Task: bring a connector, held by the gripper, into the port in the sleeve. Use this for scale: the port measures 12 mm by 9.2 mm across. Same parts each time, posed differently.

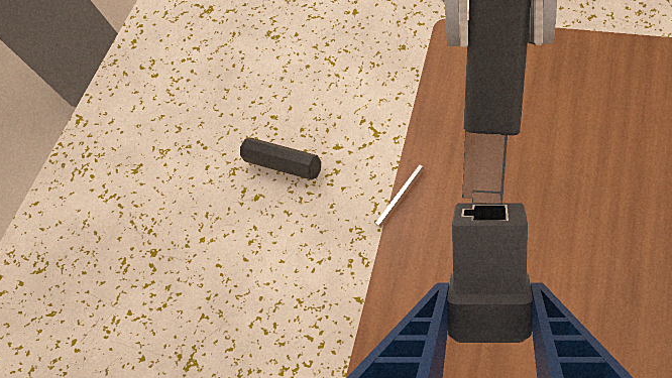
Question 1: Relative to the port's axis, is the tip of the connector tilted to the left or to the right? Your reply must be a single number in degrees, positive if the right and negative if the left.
-4

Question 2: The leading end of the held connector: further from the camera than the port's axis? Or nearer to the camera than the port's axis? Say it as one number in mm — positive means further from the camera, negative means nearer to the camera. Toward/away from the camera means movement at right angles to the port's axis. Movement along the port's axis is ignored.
3.8

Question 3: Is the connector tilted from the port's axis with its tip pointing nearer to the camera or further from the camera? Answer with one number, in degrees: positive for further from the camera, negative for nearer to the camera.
0
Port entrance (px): [489, 212]
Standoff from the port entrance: 2.5 mm

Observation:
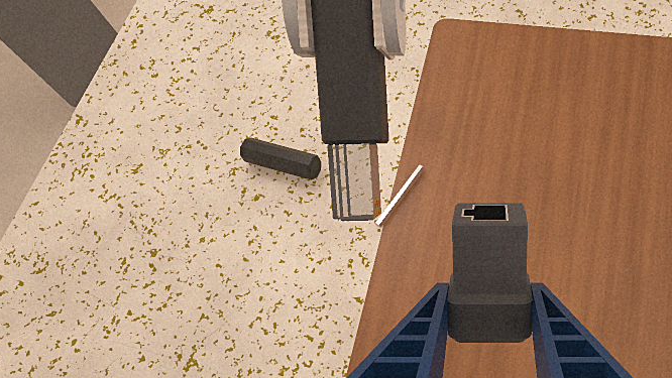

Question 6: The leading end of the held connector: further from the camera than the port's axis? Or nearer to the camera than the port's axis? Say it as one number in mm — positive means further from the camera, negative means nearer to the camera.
-5.0

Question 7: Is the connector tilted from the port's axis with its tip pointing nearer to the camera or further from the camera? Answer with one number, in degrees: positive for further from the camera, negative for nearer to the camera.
-10
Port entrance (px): [489, 212]
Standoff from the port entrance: 1.2 mm

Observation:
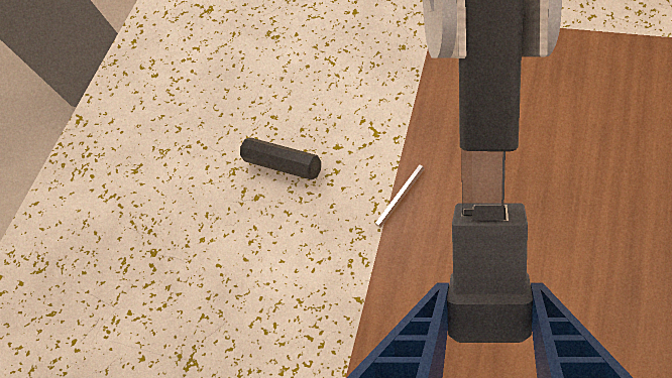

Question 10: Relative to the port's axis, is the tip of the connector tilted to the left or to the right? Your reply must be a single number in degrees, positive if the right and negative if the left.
-1

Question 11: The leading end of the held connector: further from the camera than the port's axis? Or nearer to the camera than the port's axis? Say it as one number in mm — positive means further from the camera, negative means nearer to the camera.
-1.4

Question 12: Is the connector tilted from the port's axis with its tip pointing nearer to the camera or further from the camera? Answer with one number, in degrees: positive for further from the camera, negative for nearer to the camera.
3
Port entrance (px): [489, 212]
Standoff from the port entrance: 0.5 mm
